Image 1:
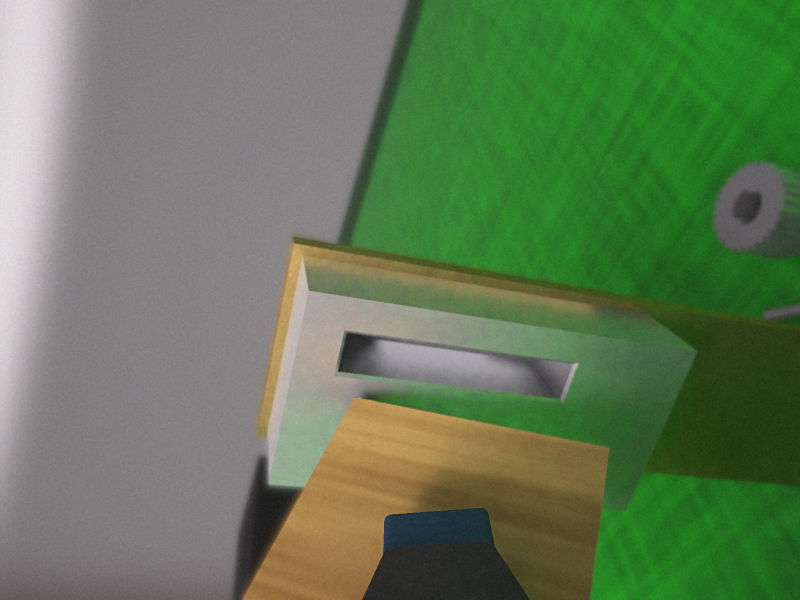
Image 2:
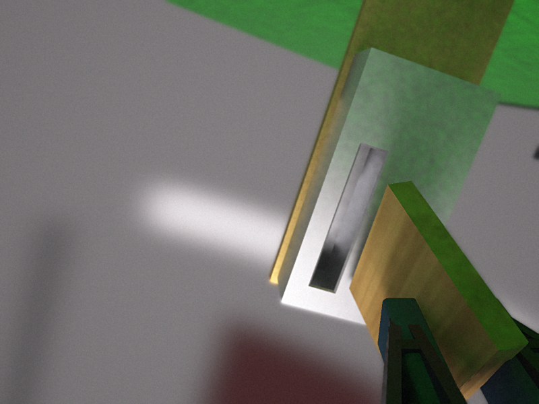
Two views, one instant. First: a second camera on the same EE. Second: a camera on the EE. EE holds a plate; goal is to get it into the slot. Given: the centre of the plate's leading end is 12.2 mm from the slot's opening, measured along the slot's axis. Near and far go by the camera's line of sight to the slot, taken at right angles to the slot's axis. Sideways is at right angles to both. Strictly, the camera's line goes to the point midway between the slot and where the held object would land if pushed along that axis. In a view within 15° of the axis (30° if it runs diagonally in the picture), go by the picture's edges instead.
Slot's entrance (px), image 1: (460, 369)
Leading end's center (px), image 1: (474, 432)
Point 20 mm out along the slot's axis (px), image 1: (500, 436)
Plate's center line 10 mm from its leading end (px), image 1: (456, 483)
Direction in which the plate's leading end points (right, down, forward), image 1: [0.34, -0.59, 0.73]
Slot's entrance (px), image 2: (347, 221)
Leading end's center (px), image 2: (375, 240)
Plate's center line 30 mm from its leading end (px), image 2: (440, 353)
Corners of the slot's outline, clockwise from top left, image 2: (361, 144), (387, 153), (334, 291), (310, 284)
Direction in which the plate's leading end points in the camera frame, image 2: [-0.27, -0.70, 0.66]
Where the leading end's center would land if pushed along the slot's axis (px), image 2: (362, 226)
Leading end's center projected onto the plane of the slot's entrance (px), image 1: (453, 392)
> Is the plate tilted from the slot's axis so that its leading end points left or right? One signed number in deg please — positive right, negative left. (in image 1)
35
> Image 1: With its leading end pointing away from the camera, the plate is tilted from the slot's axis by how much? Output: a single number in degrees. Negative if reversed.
0
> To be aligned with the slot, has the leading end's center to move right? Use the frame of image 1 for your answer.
Yes
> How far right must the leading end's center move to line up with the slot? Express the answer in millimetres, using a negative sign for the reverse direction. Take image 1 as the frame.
3.1
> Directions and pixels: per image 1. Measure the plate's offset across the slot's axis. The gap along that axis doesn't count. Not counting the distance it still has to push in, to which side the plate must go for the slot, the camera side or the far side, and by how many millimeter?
To the camera side, 3.4 mm.
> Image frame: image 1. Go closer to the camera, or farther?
Closer.
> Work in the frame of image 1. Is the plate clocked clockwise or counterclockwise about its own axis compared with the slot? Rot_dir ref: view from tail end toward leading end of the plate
Counterclockwise
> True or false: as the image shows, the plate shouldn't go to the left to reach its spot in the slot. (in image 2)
False
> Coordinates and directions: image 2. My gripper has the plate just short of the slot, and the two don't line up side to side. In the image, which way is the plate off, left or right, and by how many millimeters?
Right, 4.3 mm
